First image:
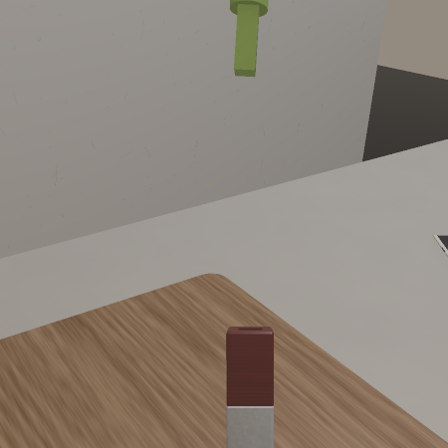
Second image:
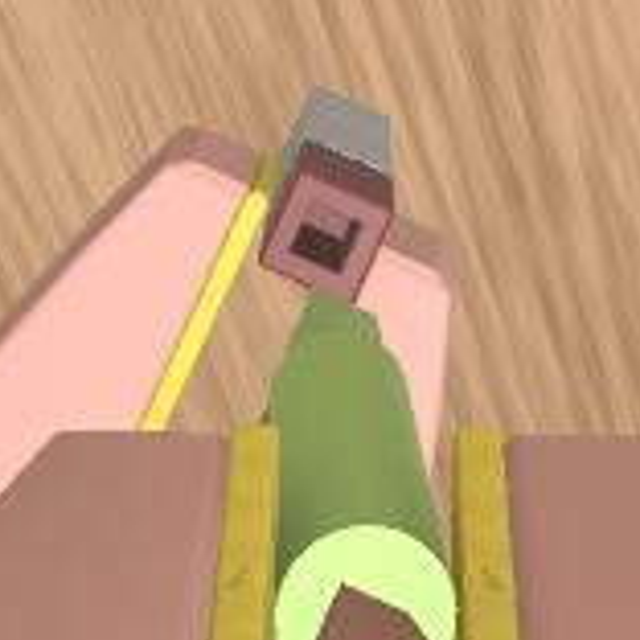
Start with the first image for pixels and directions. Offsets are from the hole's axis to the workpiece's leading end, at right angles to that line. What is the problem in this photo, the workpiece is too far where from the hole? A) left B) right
A
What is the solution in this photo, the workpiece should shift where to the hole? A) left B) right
B
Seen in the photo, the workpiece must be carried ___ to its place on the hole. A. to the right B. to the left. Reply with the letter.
A
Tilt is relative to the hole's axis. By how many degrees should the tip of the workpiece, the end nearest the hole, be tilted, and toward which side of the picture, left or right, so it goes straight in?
4° to the right
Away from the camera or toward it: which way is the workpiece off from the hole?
away
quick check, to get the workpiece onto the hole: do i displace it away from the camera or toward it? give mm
toward the camera, 5.3 mm
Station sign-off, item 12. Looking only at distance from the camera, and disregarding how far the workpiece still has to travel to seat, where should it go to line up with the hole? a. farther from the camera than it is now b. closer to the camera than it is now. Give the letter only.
b
